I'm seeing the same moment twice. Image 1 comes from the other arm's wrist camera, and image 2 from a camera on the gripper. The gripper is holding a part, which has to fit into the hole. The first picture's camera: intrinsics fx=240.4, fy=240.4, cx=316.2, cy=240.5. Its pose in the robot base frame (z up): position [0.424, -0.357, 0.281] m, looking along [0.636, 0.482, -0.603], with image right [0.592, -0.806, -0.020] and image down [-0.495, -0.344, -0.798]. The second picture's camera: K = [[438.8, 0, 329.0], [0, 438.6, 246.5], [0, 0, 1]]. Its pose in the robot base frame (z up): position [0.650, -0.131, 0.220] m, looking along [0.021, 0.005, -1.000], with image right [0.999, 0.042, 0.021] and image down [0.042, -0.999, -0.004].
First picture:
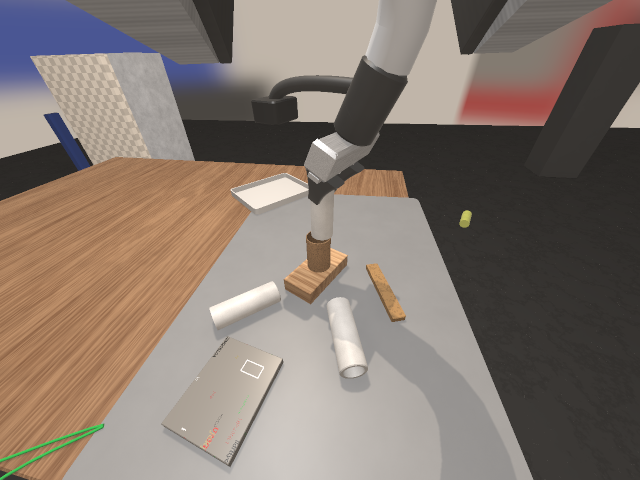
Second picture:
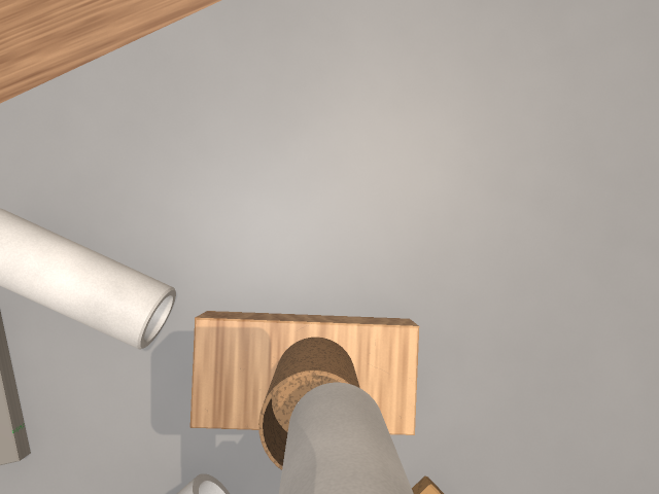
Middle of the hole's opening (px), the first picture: (318, 236)
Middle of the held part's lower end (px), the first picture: (322, 233)
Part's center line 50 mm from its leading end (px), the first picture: (322, 203)
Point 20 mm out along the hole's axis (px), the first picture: (318, 224)
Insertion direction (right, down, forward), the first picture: [0.02, 0.80, 0.60]
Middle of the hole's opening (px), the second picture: (313, 425)
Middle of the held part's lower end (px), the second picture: (336, 430)
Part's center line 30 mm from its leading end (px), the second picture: (342, 478)
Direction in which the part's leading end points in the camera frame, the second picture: [-0.03, 0.00, 1.00]
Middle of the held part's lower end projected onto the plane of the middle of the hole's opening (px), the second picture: (336, 429)
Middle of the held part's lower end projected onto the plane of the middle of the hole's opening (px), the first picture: (322, 234)

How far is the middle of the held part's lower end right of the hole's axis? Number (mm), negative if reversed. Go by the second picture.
+7.5

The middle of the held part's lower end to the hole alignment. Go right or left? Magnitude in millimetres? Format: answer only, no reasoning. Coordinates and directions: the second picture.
Left, 7.5 mm

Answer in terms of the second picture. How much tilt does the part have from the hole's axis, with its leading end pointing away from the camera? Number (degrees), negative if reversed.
0

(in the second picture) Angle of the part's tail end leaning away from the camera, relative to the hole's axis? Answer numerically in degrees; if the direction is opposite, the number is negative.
0

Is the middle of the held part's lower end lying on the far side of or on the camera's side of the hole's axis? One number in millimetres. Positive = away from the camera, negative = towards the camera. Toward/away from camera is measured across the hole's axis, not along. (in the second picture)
+1.6

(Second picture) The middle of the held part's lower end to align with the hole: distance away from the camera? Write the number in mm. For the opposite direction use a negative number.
-1.6
